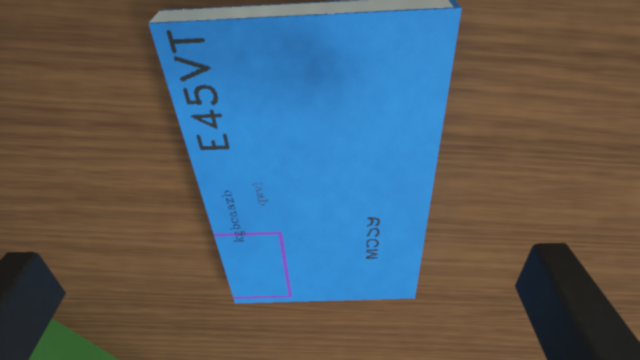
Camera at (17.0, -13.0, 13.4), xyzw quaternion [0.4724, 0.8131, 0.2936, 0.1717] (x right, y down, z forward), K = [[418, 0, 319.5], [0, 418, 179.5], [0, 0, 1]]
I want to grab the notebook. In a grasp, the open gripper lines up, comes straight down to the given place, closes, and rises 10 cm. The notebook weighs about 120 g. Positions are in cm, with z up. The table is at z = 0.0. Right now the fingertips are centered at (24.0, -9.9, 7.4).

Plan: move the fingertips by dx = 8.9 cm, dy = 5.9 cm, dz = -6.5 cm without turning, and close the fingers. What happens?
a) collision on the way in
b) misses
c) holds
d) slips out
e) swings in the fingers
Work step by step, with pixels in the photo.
Open fingertips: (215, 300) and (424, 297)
Their height above the table: 0.9 cm
Way in: clear.
The fingers overlap it by 0.3 cm from their tips.
Width at the pads: 8.9 cm
Once gripped, the pads press on it head-on.
Weight: about 120 g
Center of mass: (316, 187), 6.8 cm horizontally from the middle of where it's gripped
The pads can hold that.
Answer: c
